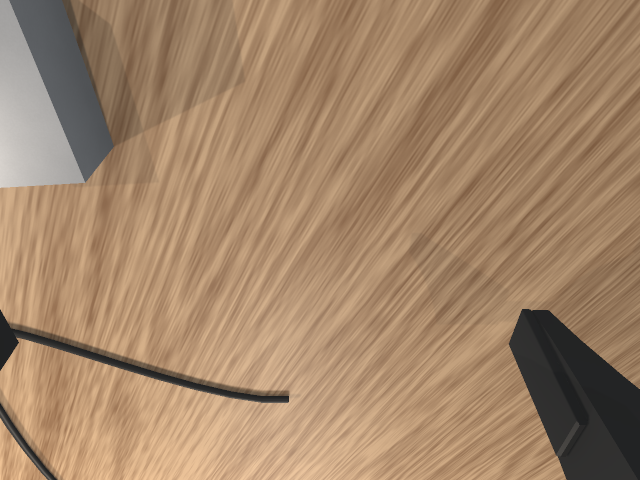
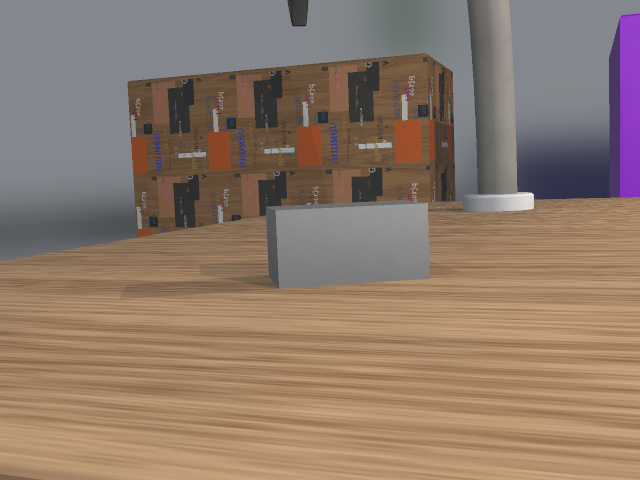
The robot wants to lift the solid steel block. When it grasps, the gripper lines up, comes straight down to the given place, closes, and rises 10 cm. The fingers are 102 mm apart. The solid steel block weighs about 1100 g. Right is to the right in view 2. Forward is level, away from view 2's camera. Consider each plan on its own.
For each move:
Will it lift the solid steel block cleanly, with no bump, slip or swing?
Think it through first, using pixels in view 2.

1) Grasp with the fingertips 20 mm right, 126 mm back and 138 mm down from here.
Open fingertips: (335, 214) and (363, 226)
Their height above the table: 32 mm
Way in: clear.
The fingers overlap it by 8 mm from their tips.
Width at the pads: 46 mm
Once gripped, the pads press on it head-on.
Weight: about 1100 g
Center of mass: (344, 241), 2 mm horizontally from the middle of where it's gripped
The pads can hold that.
Answer: Yes.

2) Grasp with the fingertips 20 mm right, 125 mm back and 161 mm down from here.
Open fingertips: (337, 252) and (364, 275)
Their height above the table: 8 mm
Way in: clear.
The fingers overlap it by 31 mm from their tips.
Width at the pads: 46 mm
Once gripped, the pads press on it head-on.
Weight: about 1100 g
Center of mass: (344, 241), 2 mm horizontally from the middle of where it's gripped
The pads can hold that.
Answer: Yes.

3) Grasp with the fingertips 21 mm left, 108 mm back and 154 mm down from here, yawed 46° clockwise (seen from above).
Open fingertips: (208, 260) and (332, 240)
Their height above the table: 15 mm
Way in: clear.
The fingers overlap it by 24 mm from their tips.
They meet a corner or a slope.
That's too steep for friction to hold.
Answer: No.

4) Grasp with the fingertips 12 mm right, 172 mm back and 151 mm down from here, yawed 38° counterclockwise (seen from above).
Open fingertips: (267, 248) and (420, 260)
Their height above the table: 19 mm
Way in: a finger hits the solid steel block at (270, 209).
Answer: No.

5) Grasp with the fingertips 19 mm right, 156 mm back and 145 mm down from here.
Open fingertips: (335, 230) and (365, 249)
Their height above the table: 24 mm
Way in: a finger hits the solid steel block at (325, 204).
Answer: No.

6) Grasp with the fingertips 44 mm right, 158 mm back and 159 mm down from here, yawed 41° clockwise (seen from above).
Open fingertips: (346, 278) and (445, 252)
Their height above the table: 11 mm
Way in: clear.
The fingers overlap it by 29 mm from their tips.
They meet a corner or a slope.
That's too steep for friction to hold.
Answer: No.

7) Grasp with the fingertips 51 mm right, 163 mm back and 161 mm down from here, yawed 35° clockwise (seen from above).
Open fingertips: (373, 285) and (450, 256)
Their height above the table: 8 mm
Way in: clear.
The fingers overlap it by 31 mm from their tips.
They meet a corner or a slope.
That's too steep for friction to hold.
Answer: No.
